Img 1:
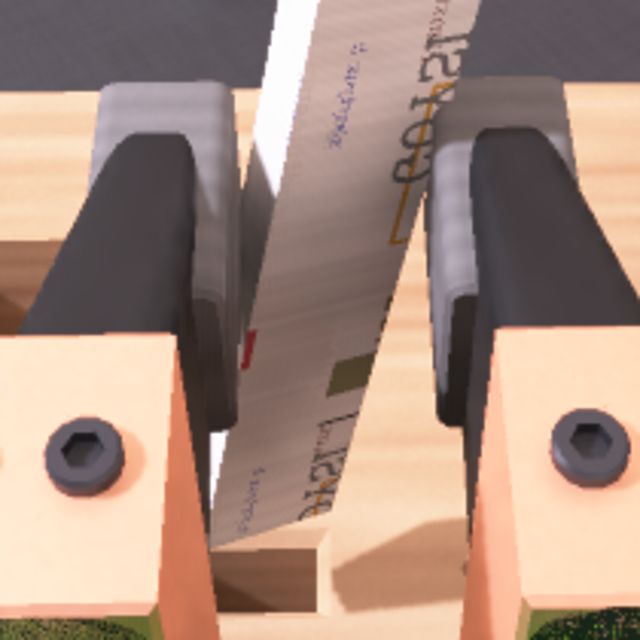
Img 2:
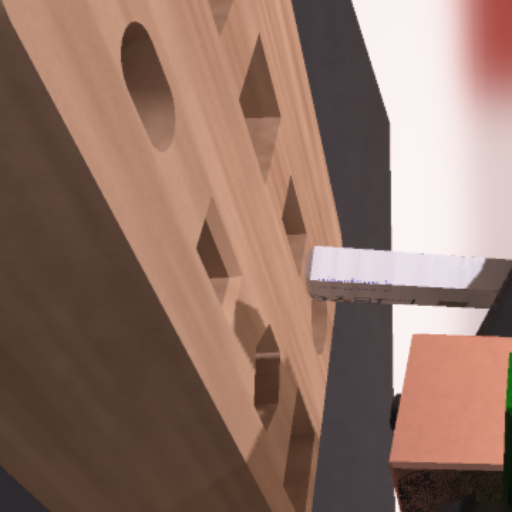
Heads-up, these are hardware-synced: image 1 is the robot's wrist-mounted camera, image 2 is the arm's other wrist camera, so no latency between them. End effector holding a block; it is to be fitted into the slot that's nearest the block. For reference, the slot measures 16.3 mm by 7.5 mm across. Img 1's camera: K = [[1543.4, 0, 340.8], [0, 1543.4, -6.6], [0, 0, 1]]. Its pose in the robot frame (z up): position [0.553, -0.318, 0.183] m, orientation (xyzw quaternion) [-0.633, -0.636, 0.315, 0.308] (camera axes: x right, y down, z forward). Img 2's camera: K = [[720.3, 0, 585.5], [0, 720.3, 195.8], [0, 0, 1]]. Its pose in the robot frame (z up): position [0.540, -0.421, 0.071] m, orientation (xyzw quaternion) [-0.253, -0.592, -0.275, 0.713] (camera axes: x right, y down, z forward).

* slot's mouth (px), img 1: [240, 573]
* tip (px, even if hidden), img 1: [255, 514]
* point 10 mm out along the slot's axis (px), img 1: [235, 518]
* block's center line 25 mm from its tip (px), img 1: [294, 356]
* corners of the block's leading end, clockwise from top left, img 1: [193, 517], [303, 483], [317, 511], [205, 546]
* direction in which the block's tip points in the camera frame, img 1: [-0.17, 0.78, 0.60]
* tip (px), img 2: [307, 273]
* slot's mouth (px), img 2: [221, 263]
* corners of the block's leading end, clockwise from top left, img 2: [307, 253], [309, 272], [307, 293], [304, 275]
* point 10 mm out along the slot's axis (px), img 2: [289, 260]
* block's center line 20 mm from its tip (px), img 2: [434, 281]
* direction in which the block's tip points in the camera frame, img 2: [-0.95, -0.09, -0.29]
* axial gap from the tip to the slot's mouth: 12 mm
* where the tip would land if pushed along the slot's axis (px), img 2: [223, 278]
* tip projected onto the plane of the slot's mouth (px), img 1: [260, 582]

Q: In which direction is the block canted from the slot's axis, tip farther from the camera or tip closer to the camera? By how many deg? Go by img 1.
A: 1° farther

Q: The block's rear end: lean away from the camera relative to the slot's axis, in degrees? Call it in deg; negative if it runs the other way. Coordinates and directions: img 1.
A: -1

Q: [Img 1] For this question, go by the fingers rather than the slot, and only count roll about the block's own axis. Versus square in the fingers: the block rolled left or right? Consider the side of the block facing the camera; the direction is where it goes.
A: right

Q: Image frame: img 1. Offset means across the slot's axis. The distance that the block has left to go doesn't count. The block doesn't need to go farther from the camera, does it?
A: Yes, it does.

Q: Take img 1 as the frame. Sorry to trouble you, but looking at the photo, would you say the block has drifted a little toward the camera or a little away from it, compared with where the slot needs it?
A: toward

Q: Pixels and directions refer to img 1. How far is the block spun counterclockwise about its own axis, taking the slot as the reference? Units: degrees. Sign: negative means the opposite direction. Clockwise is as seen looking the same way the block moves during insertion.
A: 24

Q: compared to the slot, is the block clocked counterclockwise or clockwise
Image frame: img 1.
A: counterclockwise

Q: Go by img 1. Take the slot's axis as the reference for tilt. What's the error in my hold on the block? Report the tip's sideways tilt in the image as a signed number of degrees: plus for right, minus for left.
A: -10°

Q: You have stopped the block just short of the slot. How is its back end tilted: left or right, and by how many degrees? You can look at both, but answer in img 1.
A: Right, 10°

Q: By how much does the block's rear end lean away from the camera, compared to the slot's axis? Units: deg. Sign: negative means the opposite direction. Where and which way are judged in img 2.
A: 8

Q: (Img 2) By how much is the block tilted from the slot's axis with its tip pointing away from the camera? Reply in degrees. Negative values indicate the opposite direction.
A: -8
